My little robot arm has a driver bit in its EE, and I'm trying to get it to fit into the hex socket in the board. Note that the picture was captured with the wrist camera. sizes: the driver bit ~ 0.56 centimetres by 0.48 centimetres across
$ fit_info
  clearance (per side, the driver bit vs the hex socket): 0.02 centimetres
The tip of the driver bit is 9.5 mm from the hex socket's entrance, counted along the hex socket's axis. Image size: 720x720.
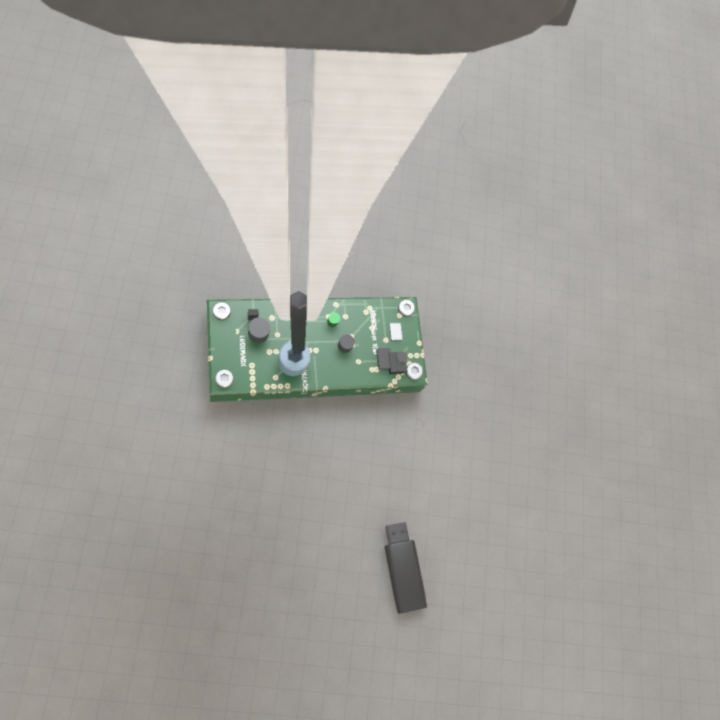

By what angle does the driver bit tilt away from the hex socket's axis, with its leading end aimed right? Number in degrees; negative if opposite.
5.0
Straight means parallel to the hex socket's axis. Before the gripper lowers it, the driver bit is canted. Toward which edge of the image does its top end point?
Left
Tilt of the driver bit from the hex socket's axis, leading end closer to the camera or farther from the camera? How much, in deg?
4.9° farther
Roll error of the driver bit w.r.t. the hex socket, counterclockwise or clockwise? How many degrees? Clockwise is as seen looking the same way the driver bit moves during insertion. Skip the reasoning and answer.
4.0° clockwise
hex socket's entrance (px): (295, 355)
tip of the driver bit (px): (298, 346)
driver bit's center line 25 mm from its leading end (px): (298, 326)
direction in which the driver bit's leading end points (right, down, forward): [-0.09, 0.24, 0.97]
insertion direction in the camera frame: [-0.20, 0.29, 0.94]
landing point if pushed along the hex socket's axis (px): (295, 354)
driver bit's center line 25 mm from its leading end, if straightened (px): (307, 322)
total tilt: 7.0°
